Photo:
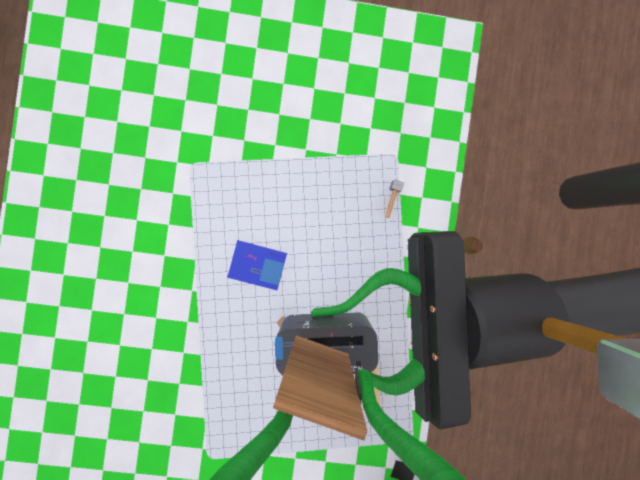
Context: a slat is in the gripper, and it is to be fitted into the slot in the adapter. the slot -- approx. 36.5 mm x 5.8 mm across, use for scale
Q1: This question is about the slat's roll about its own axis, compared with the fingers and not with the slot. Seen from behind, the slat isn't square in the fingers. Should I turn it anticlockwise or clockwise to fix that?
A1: anticlockwise
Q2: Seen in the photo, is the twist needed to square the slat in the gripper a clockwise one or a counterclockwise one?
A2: It's a counterclockwise twist.
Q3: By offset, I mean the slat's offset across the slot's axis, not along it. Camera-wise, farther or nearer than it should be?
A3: Farther
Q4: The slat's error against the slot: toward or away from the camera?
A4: Away
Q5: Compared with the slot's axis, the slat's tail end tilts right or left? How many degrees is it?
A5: 0°
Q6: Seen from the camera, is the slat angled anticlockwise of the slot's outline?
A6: No
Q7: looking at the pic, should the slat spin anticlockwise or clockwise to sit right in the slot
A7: anticlockwise
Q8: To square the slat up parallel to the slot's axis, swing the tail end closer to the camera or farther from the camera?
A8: farther
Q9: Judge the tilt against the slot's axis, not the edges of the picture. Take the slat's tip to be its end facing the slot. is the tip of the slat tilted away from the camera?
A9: yes
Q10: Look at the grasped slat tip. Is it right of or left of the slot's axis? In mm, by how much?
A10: 8.2 mm left
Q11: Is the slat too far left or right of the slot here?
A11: left
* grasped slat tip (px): (321, 347)
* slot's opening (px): (334, 342)
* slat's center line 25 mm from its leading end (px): (321, 361)
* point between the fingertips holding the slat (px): (327, 374)
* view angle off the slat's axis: 17°
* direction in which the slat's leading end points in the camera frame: [0.01, 0.04, 1.00]
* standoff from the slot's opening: 1.4 mm
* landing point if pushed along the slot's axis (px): (321, 346)
